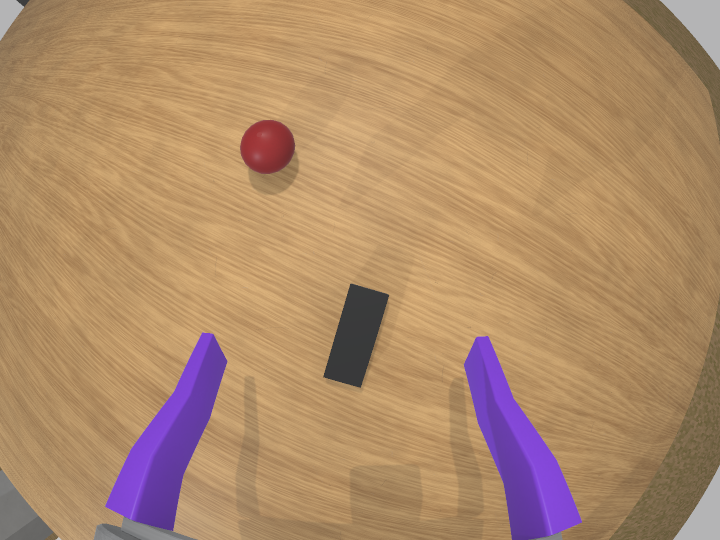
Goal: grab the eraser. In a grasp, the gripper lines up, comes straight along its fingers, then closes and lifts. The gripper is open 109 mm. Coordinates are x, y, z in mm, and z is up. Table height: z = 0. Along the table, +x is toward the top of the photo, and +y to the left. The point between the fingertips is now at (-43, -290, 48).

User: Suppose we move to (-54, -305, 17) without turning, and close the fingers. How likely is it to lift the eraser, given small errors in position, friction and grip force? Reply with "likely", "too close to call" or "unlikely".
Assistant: likely

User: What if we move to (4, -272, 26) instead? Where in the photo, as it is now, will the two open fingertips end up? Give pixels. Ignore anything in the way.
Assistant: (207, 248) and (418, 248)

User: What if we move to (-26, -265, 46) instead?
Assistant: (176, 309) and (413, 315)

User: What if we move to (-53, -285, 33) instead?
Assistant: (225, 361) and (446, 366)

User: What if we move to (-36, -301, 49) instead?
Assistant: (241, 335) and (493, 335)

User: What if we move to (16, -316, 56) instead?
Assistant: (270, 209) and (529, 216)

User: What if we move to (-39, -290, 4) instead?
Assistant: (253, 325) and (442, 327)

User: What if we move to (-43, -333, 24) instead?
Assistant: (320, 342) and (523, 336)
